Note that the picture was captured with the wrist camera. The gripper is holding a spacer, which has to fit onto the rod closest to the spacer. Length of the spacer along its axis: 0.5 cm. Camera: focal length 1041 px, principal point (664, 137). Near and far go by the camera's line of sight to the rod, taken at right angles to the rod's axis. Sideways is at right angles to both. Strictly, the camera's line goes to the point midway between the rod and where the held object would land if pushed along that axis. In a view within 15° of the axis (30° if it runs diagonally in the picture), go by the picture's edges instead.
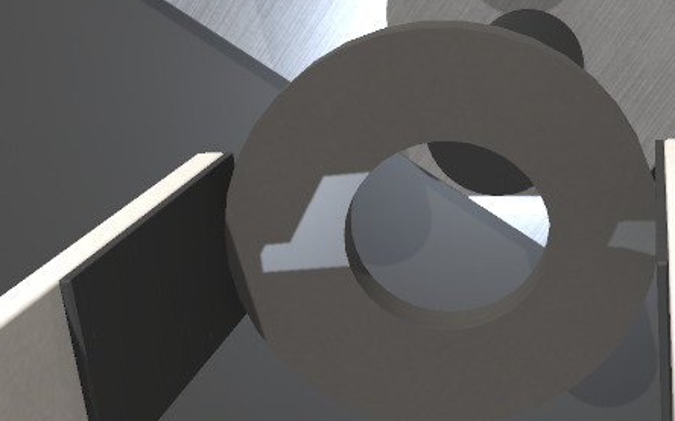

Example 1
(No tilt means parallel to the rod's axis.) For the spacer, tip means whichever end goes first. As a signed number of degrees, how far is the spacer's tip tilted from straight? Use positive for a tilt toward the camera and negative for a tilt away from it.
-4°
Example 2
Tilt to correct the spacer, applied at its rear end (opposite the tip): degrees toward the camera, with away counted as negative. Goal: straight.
-4°
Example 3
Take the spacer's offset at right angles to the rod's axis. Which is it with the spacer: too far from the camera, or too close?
Too far from the camera, 0.9 mm.
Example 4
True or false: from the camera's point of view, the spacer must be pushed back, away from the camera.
False
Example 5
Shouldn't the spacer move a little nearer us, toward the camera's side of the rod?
Yes
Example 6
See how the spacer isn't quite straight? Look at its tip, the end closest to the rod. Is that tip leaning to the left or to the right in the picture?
Left
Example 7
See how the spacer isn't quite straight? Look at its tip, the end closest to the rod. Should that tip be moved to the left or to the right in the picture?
Right
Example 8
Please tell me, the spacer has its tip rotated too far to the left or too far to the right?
Too far to the left.
